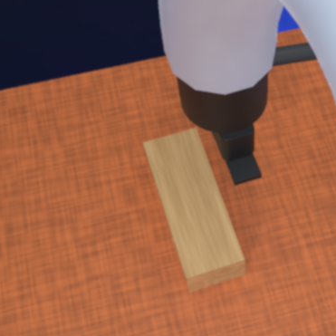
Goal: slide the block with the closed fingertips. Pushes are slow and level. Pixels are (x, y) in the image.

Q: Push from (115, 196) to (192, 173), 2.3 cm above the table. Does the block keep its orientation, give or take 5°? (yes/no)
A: no
